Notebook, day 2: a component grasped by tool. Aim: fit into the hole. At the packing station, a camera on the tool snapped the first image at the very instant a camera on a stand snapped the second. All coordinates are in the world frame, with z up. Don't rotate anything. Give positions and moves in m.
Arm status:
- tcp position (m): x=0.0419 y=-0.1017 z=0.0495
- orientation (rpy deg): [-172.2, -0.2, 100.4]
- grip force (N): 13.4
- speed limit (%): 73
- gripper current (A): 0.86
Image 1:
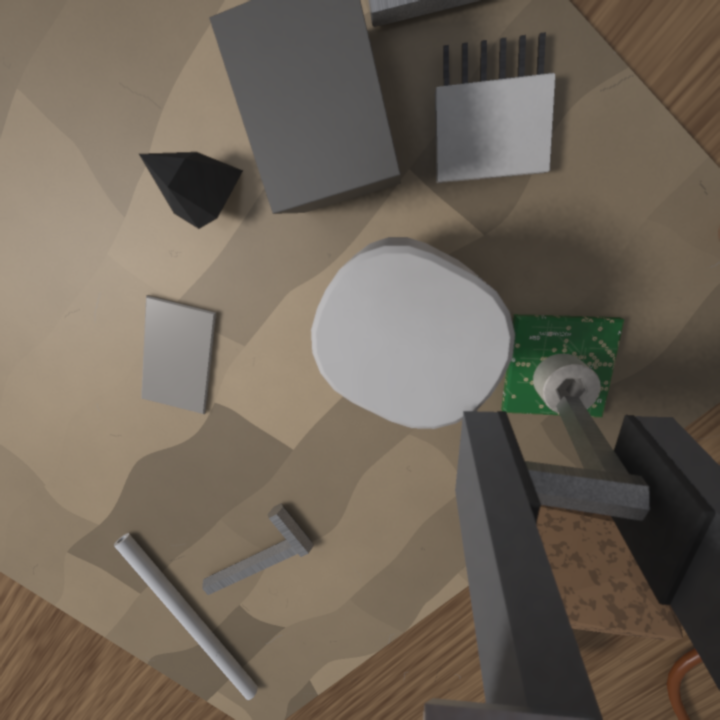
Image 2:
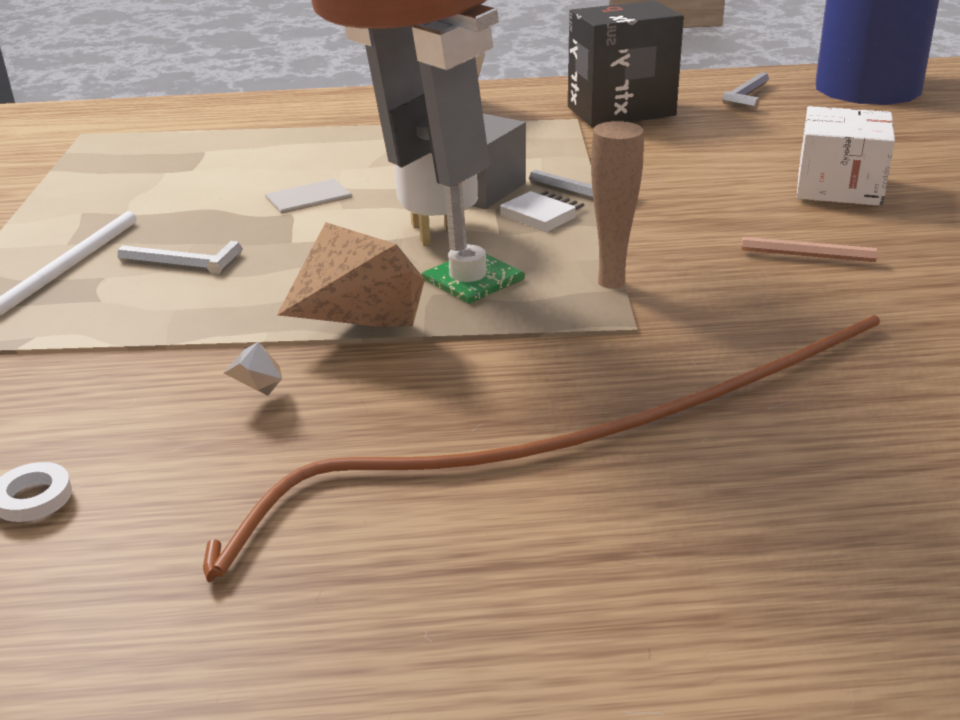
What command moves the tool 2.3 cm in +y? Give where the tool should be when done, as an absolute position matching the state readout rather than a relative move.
x=0.0419 y=-0.0787 z=0.0495
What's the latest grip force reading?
13.4 N
